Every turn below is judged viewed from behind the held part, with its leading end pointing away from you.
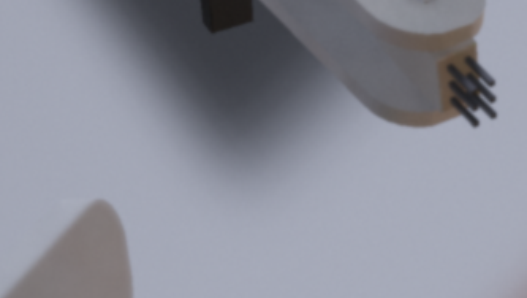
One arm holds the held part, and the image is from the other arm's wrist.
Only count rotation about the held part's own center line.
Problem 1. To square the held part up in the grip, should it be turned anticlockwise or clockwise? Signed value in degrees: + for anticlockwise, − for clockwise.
9
